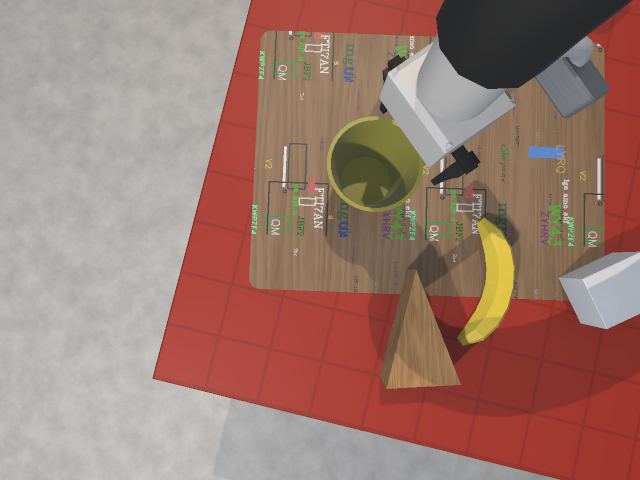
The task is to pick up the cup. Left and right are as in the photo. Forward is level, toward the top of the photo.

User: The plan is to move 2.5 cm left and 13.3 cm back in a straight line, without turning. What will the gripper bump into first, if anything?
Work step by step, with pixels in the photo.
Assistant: Path of the gripper's tip: [408, 145] to [383, 291]
Height above the table: 6.6 cm to 6.6 cm
After 0.9 cm, a finger hits the cup at [383, 117].
Answer: The cup
